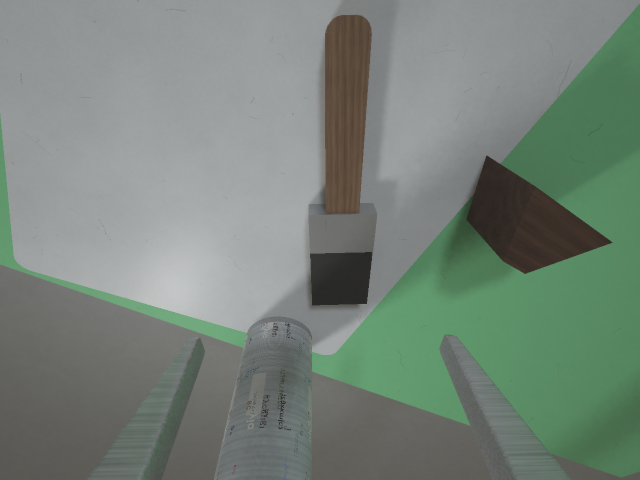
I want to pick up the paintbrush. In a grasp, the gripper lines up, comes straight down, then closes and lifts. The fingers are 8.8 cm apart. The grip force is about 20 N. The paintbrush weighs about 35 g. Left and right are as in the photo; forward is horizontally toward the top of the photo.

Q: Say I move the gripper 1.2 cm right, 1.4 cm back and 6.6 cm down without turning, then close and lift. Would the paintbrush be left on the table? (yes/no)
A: yes

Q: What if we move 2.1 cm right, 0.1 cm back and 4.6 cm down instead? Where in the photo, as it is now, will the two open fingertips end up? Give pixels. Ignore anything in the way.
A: (275, 266) and (449, 265)

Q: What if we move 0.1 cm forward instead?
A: (202, 343) and (442, 340)
